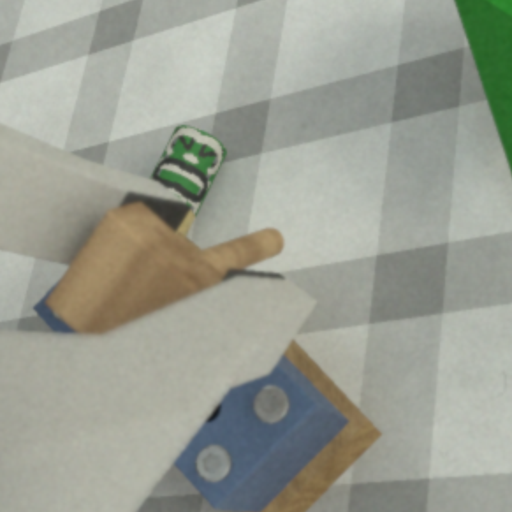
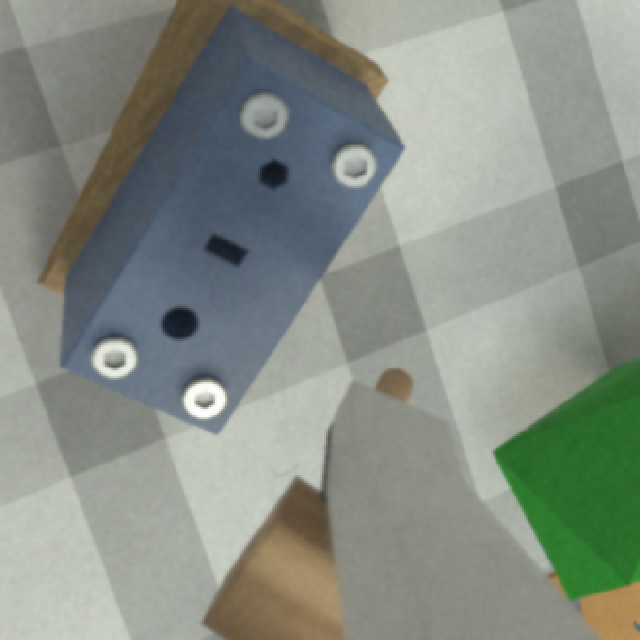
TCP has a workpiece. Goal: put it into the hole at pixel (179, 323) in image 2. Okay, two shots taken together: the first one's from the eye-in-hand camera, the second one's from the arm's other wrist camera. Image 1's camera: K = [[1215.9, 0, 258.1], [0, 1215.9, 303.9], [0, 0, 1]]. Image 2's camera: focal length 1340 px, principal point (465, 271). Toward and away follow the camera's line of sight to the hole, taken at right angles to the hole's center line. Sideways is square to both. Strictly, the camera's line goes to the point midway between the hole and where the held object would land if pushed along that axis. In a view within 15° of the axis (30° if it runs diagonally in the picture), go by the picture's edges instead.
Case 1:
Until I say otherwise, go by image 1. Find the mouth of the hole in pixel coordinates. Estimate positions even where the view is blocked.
(206, 407)

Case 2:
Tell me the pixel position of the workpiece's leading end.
(271, 241)

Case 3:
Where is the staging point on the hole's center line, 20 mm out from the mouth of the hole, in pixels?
(170, 394)

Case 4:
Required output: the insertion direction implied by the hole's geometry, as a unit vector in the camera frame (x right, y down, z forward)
[0.26, 0.18, 0.95]

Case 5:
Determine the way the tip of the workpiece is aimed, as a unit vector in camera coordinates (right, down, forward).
[0.36, -0.18, 0.92]

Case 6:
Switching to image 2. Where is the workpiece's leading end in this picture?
(396, 382)

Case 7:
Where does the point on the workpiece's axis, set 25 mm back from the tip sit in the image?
(360, 470)

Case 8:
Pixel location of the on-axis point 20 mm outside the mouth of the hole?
(187, 392)

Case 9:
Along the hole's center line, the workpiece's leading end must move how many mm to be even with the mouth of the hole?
9 mm

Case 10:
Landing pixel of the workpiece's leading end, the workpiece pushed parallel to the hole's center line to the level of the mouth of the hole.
(384, 352)

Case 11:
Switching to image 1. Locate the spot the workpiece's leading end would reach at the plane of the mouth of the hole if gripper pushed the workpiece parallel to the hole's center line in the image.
(284, 254)

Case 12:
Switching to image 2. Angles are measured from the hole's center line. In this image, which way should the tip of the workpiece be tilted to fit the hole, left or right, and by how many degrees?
Left, 21 degrees

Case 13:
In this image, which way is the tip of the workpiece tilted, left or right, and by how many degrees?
Right, 21 degrees

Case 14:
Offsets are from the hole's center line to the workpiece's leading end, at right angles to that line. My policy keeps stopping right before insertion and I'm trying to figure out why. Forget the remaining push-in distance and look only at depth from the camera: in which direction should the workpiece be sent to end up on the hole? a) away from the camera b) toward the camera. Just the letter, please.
b

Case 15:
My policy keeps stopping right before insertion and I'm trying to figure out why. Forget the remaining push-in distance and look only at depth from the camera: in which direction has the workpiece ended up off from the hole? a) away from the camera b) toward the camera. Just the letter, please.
a

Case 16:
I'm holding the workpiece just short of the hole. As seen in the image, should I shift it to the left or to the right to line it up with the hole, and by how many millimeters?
To the left, 27 mm

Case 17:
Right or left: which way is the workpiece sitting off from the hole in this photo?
right

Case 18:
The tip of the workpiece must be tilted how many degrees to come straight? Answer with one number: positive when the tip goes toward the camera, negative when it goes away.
+7°

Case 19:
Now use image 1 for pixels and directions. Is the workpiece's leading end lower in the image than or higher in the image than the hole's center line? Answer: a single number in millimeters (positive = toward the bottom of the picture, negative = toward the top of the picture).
-30

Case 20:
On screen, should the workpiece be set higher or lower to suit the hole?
lower
